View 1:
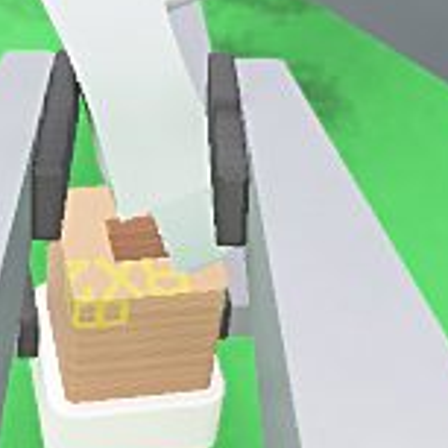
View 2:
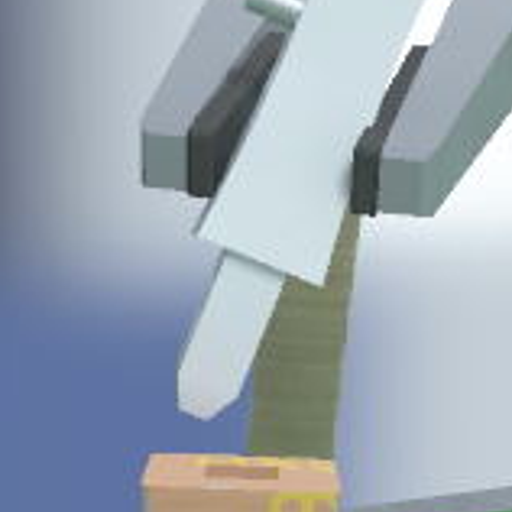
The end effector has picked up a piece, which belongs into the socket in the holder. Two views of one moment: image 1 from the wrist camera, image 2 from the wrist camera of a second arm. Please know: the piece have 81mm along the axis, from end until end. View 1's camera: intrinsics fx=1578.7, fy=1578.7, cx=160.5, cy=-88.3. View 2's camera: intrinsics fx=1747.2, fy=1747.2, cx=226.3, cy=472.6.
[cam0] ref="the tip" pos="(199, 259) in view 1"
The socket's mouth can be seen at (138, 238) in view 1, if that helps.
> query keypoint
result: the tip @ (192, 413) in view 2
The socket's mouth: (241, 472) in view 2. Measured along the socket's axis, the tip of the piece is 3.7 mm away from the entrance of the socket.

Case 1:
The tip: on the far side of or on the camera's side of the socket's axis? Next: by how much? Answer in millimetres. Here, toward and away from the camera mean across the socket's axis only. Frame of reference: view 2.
far side, 7.3 mm
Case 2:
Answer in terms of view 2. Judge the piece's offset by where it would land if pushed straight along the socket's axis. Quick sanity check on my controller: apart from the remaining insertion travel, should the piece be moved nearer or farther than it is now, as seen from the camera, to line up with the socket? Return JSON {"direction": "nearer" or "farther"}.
{"direction": "nearer"}
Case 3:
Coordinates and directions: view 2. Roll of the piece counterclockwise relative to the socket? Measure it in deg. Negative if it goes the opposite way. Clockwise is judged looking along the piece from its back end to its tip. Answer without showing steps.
6
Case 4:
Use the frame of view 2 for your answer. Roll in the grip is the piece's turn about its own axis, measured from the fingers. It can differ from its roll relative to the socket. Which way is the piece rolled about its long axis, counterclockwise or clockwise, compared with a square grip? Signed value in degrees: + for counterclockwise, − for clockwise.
19
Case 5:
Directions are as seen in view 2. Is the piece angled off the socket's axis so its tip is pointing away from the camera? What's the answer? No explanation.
no
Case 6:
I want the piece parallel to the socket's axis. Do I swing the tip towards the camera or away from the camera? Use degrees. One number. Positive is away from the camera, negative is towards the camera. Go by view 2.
3
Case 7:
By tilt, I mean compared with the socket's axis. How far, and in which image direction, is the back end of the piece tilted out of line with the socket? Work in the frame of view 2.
20° to the right
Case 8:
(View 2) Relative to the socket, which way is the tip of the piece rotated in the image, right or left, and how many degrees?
Left, 20 degrees
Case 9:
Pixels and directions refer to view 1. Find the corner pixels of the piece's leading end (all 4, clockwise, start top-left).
(183, 255), (206, 245), (215, 264), (191, 274)
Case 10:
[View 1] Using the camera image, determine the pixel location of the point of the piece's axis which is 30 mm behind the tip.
(123, 54)
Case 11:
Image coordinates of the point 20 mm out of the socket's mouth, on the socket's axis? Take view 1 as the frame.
(155, 89)
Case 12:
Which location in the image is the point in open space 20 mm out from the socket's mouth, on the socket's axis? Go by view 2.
(251, 228)
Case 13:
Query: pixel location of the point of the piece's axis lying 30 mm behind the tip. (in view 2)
(325, 86)
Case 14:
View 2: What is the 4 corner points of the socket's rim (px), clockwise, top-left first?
(206, 464), (278, 467), (279, 480), (204, 477)
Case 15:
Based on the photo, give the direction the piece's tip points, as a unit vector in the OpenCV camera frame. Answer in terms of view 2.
[-0.38, 0.92, 0.11]
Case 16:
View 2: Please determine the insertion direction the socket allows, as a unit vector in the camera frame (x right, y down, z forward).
[-0.04, 0.98, 0.18]
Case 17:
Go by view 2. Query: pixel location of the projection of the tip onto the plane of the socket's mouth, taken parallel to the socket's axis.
(191, 455)
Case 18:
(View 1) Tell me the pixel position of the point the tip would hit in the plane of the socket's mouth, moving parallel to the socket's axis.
(195, 286)
